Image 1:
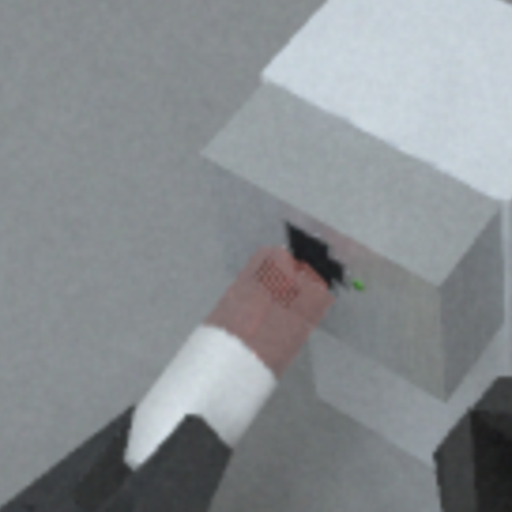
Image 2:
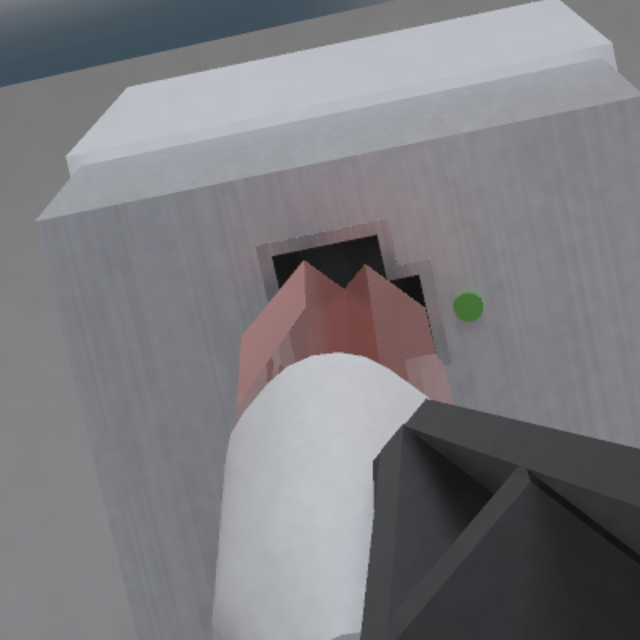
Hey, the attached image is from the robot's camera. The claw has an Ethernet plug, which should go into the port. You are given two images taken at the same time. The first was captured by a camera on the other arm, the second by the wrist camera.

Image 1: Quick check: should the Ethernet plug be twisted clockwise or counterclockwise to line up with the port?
clockwise
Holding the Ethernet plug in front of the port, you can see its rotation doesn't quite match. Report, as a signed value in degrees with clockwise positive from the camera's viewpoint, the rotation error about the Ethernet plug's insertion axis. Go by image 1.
-40 degrees
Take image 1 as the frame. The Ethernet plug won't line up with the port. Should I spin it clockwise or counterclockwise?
Spin it 40° clockwise.
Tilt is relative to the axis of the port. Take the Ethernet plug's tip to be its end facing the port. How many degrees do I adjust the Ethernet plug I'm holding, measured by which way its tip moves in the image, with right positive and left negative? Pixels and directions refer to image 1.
3°
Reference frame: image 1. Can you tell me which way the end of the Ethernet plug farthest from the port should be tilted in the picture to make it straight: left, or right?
Left
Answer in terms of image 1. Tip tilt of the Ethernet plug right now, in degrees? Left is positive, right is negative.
+3°
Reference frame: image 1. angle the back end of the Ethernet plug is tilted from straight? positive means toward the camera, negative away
-4°
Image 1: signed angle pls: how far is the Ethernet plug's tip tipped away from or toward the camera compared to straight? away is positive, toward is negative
-4°
